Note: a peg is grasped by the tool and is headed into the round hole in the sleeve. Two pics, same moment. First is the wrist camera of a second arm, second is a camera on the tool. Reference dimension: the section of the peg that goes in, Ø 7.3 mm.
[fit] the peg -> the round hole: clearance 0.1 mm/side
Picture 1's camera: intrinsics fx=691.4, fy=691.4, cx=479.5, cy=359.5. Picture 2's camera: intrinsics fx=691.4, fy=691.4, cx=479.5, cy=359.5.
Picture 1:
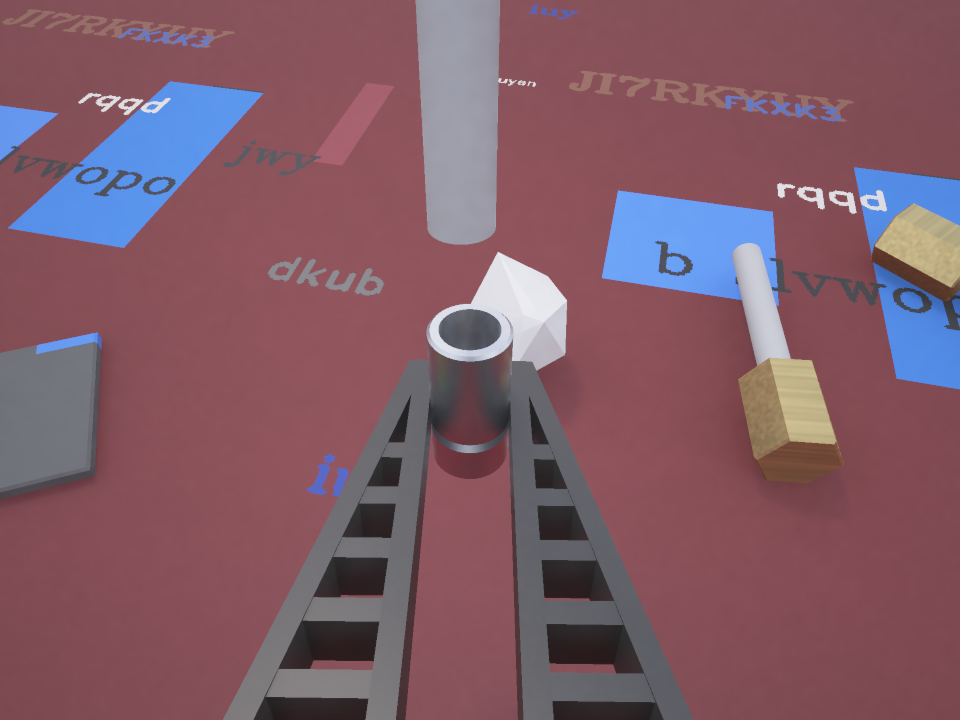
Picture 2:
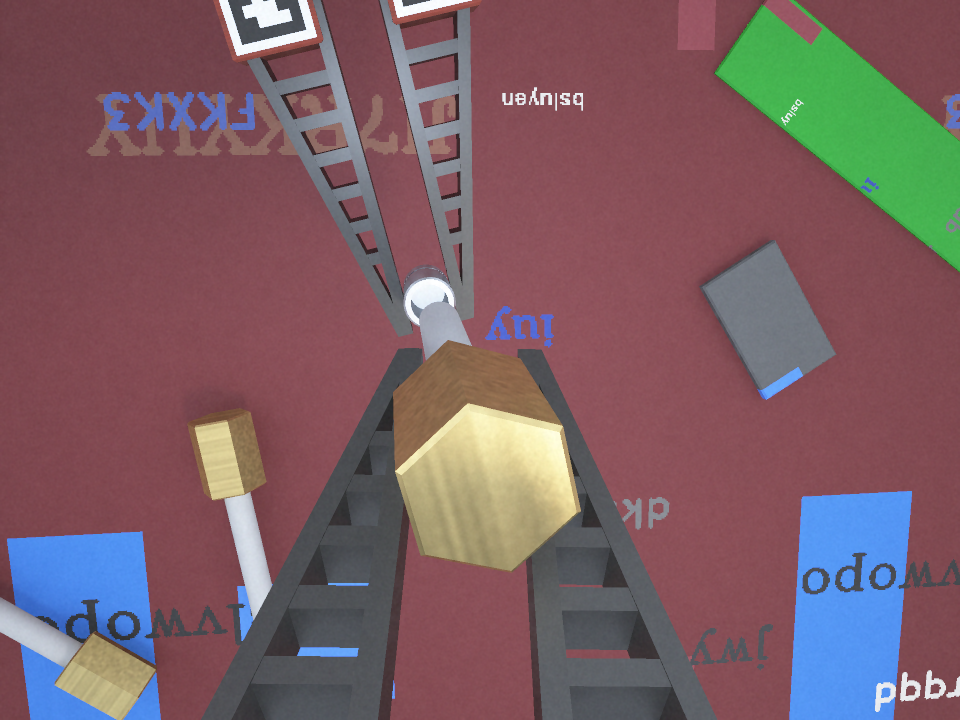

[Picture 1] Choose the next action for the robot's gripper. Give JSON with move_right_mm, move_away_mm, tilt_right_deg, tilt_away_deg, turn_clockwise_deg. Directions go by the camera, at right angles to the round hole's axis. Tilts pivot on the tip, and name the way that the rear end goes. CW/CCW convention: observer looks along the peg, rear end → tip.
{"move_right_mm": 0.9, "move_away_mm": -1.3, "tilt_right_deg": 0, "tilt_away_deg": -3, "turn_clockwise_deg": 0}
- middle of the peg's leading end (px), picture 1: x=461, y=226
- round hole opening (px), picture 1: x=470, y=329
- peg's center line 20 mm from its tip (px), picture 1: x=458, y=27
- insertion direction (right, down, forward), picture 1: [-0.01, 0.73, 0.68]
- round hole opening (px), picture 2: x=429, y=303
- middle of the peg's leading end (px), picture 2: x=439, y=321
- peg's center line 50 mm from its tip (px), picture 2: x=471, y=427
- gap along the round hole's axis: 13.4 mm
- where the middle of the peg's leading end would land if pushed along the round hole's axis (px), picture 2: x=435, y=308
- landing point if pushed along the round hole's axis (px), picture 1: x=462, y=322
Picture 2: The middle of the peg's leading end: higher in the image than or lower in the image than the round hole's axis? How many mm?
lower, 1.0 mm
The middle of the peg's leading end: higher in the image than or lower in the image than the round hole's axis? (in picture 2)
lower
